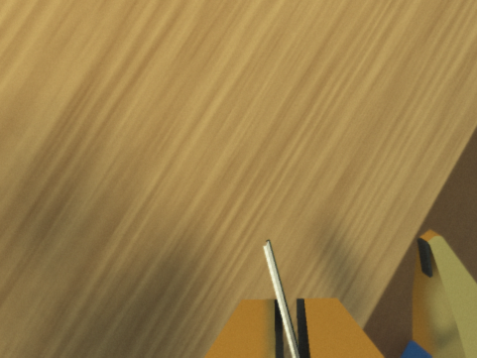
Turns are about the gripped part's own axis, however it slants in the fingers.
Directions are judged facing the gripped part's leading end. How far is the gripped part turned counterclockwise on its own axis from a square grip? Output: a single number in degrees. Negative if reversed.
-15

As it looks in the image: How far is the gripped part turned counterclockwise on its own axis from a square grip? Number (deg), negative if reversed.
15

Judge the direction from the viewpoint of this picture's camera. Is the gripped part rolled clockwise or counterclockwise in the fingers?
counterclockwise

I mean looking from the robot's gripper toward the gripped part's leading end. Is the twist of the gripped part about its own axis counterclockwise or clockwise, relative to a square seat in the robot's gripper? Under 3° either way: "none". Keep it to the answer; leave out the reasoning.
counterclockwise
